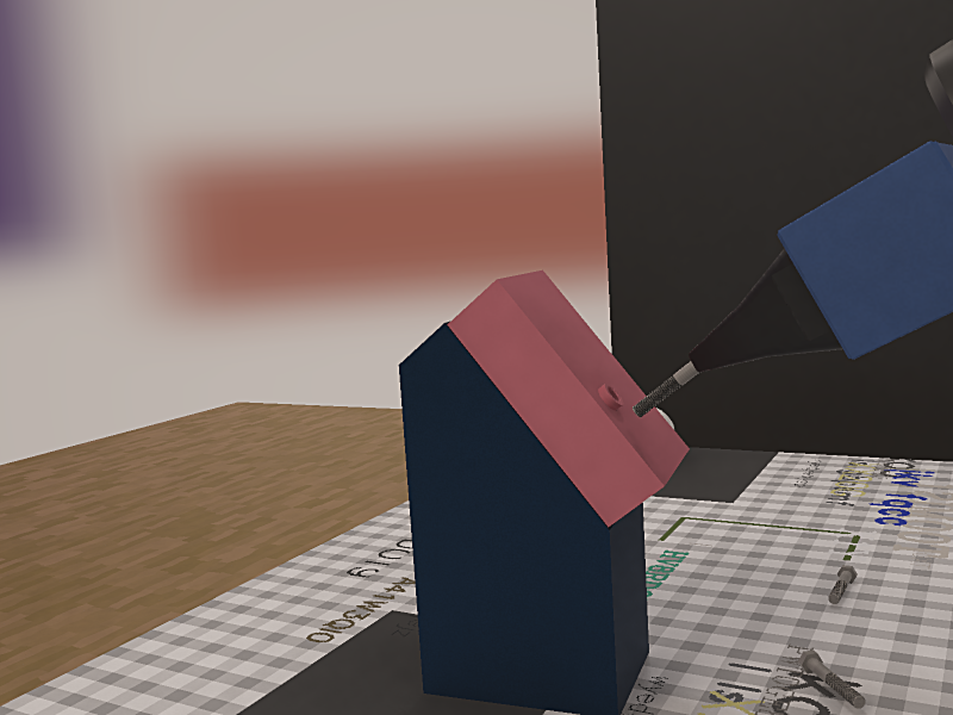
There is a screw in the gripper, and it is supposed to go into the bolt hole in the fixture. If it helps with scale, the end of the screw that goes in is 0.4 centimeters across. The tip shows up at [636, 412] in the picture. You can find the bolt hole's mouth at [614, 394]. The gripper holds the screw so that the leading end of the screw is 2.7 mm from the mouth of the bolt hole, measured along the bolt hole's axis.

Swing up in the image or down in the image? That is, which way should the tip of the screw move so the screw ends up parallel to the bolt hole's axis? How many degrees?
0.0°

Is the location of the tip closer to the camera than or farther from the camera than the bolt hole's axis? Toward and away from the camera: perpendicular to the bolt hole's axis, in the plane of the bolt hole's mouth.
Closer

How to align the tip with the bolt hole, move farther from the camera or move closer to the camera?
Farther

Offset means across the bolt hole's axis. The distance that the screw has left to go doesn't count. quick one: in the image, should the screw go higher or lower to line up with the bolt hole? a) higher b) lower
a

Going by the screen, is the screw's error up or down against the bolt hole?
The error is down on the screen.
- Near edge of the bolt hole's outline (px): [612, 395]
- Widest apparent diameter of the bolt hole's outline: 17 px
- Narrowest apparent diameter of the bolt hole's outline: 5 px
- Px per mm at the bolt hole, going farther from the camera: 1.0
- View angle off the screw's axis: 73.4°
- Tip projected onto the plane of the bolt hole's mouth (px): [629, 417]
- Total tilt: 0.0°
